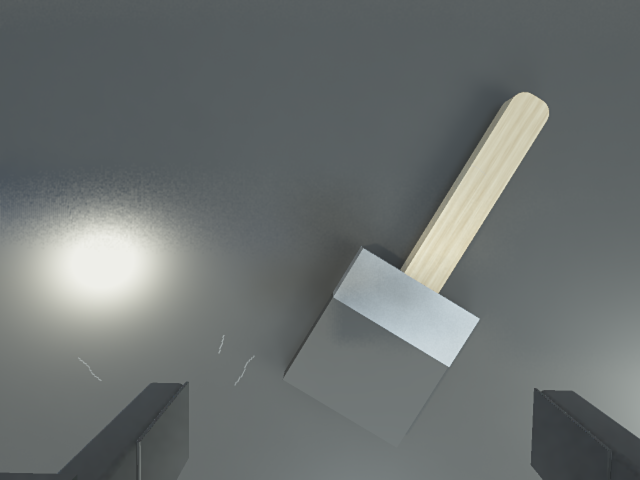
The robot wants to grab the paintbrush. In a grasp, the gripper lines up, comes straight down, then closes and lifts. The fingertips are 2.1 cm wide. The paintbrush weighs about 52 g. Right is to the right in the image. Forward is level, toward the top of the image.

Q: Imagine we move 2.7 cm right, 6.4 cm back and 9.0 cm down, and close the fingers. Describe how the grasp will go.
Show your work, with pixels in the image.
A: Open fingertips: (304, 467) and (501, 472)
Their height above the table: 1.0 cm
Way in: clear.
Between the pads: nothing. They close 0.1 cm to the side of it.
Answer: The fingers miss it, and close on air.

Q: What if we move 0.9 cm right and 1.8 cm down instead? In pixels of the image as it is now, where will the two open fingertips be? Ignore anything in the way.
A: (235, 393) and (535, 399)
